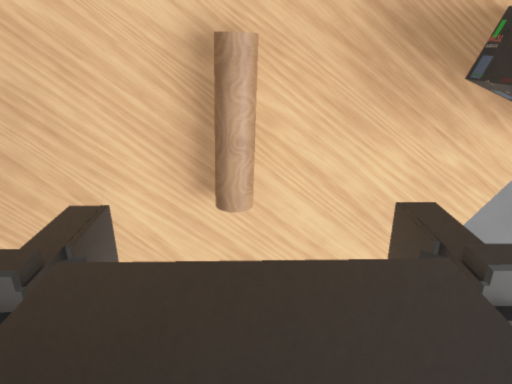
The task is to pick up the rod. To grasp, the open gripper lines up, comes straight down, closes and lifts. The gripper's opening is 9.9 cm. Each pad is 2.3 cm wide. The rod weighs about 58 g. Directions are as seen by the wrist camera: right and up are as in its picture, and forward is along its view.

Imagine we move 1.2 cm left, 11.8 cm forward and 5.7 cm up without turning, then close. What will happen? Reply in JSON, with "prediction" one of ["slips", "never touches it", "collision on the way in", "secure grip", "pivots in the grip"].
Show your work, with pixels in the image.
Open fingertips: [164, 130] and [309, 128]
Their height above the table: 4.2 cm
Way in: clear.
Between the pads: nothing. They close 1.1 cm short of it.
Answer: {"prediction": "never touches it"}

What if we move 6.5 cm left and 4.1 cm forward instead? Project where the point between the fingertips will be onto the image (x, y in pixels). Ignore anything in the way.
[116, 222]

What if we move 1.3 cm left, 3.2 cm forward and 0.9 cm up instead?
[223, 203]

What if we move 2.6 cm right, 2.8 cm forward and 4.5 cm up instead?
[312, 121]

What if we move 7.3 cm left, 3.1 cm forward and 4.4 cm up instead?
[89, 124]
